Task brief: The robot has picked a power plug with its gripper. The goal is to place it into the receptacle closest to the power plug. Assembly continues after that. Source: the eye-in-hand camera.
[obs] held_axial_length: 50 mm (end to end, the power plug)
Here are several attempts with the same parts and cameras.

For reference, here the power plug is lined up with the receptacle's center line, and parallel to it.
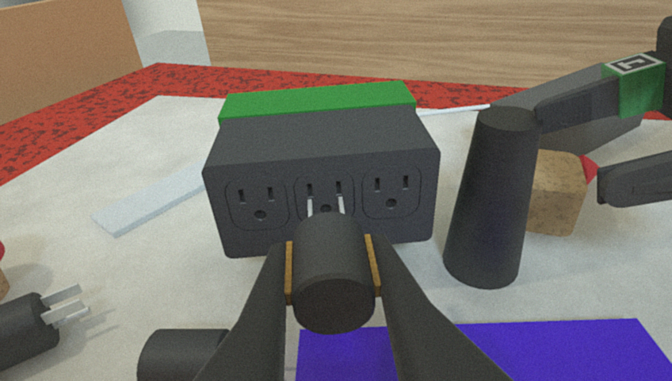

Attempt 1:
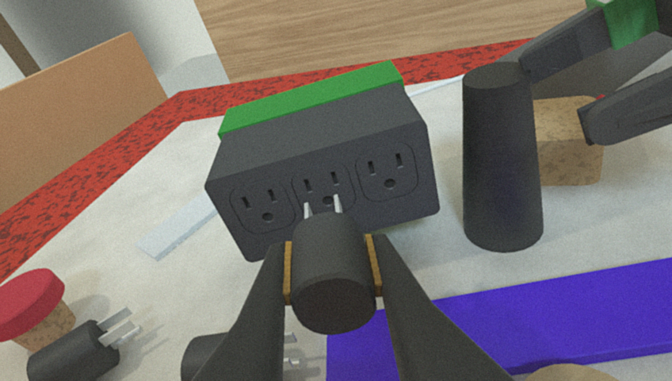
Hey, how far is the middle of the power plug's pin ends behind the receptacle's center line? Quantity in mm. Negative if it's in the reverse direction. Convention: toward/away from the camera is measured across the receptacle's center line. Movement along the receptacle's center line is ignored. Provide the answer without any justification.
0.0

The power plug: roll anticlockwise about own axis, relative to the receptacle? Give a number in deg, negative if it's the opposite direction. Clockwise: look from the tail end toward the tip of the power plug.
0

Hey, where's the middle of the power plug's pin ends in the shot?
(326, 213)

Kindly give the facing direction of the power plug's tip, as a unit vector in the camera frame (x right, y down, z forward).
[-0.07, -0.55, 0.83]

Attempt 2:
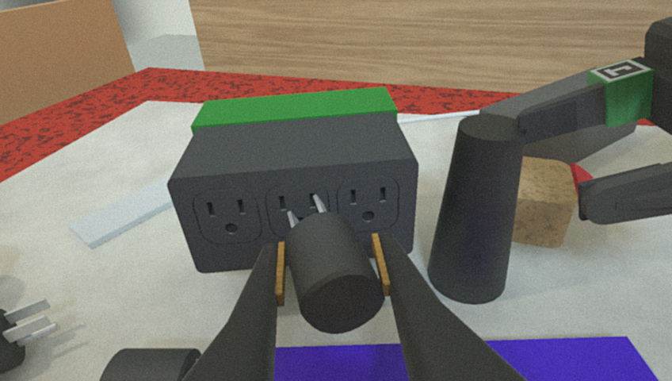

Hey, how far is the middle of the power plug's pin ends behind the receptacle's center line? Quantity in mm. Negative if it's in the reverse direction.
0.2

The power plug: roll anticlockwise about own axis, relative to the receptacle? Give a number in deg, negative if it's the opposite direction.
26

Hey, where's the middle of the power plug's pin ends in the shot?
(311, 215)

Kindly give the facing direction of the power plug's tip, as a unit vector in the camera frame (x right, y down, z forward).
[-0.26, -0.53, 0.81]

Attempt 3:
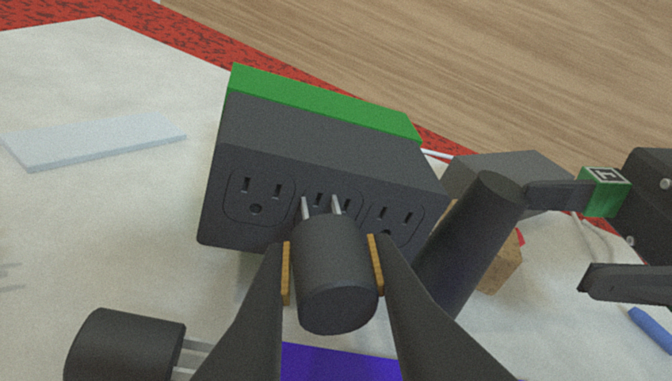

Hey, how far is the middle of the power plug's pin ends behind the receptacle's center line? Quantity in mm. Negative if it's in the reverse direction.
-2.6

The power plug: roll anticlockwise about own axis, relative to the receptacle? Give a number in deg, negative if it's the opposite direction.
17

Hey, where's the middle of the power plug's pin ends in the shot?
(318, 210)

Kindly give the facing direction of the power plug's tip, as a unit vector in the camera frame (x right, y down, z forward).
[-0.17, -0.62, 0.77]

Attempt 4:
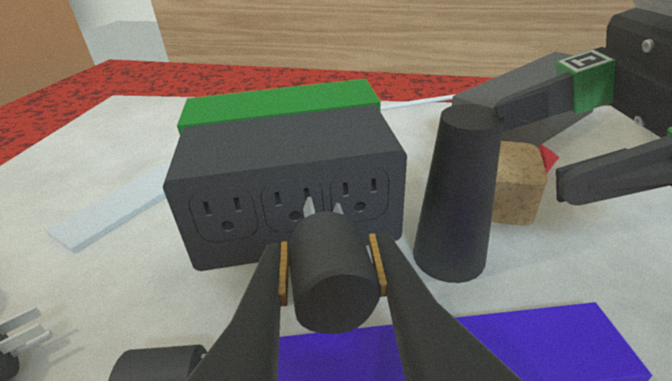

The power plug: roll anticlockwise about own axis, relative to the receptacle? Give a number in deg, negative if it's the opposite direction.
-24

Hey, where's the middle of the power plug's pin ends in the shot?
(317, 215)

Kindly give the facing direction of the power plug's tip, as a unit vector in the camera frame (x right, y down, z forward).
[-0.18, -0.52, 0.84]
